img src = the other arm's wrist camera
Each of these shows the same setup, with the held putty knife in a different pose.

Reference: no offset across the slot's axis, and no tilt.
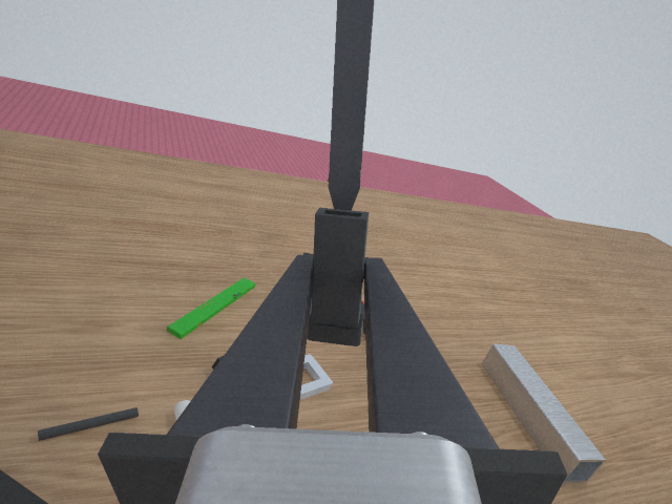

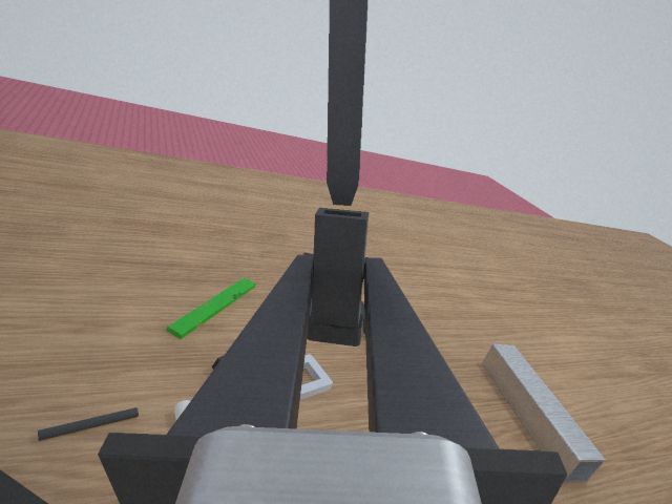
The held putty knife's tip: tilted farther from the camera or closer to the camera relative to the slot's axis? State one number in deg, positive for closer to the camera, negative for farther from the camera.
-4
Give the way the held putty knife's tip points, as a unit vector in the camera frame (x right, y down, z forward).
[-0.02, 0.90, 0.44]

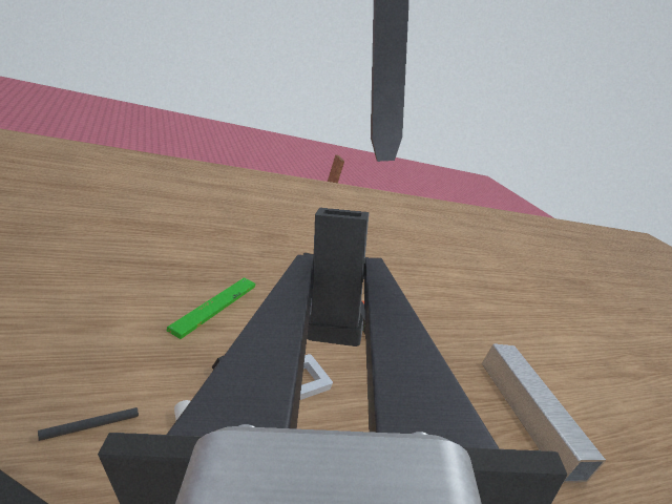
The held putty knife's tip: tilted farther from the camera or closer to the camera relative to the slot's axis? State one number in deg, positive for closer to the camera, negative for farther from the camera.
0
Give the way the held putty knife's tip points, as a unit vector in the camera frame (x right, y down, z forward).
[0.01, 0.93, 0.37]

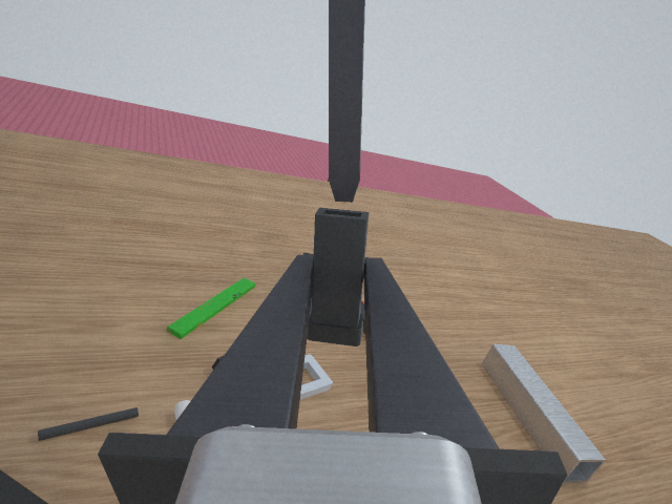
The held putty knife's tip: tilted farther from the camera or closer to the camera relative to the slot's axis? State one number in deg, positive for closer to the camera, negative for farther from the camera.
0
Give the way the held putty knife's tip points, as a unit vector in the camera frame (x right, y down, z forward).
[-0.01, 0.92, 0.39]

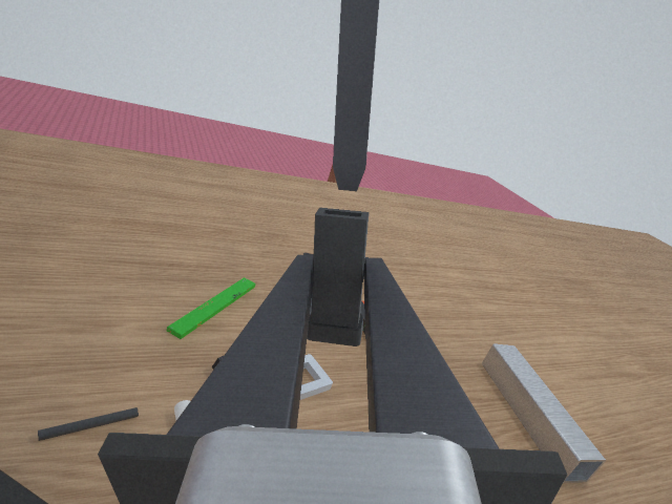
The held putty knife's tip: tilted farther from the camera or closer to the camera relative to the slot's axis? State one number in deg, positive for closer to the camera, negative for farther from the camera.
0
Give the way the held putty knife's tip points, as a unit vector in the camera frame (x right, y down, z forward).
[-0.05, 0.92, 0.38]

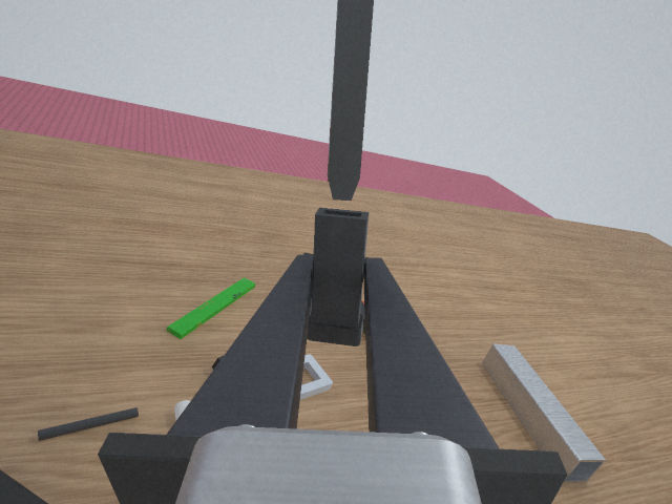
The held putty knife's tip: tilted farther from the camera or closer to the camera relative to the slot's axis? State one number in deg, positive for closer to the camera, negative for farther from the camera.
8
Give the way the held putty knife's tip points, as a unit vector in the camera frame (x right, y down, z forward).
[-0.06, 0.97, 0.25]
